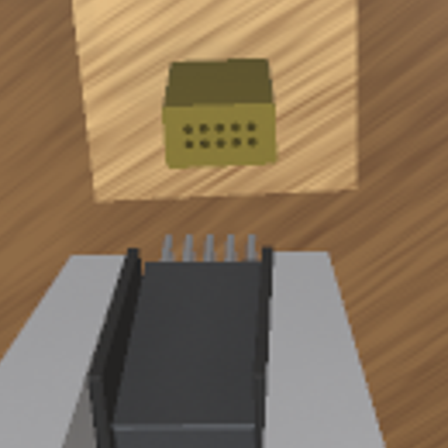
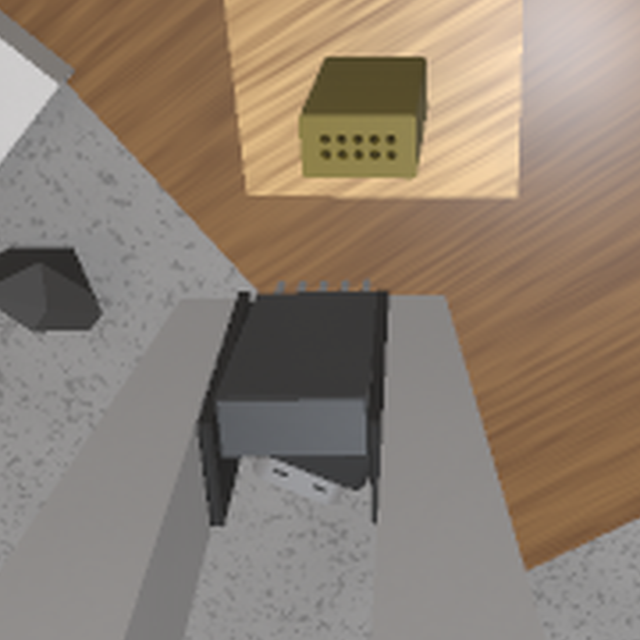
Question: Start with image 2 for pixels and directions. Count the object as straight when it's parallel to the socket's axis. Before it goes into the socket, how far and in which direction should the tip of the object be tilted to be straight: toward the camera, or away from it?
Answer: 11° toward the camera

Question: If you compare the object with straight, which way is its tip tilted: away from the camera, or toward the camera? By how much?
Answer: Away from the camera, 11 degrees

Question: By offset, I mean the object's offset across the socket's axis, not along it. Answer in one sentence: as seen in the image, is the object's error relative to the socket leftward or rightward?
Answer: Its error is rightward.

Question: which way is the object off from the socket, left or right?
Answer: right

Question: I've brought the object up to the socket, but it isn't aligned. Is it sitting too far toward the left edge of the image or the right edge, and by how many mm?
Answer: The right edge, 1 mm
